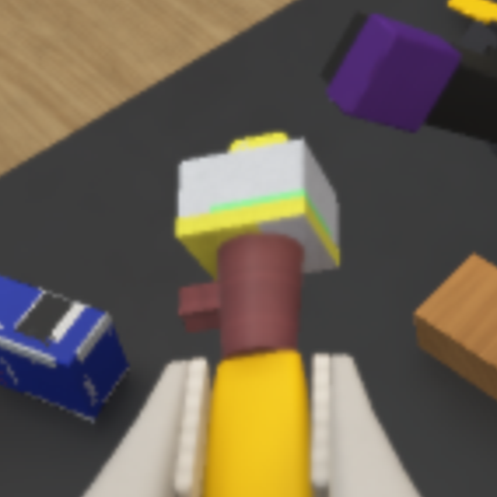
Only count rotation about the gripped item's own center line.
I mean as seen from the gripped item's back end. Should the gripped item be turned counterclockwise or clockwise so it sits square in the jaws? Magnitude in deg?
14° clockwise
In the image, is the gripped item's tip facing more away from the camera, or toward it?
away
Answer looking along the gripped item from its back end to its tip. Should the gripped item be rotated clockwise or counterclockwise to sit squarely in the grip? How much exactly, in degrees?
14° clockwise
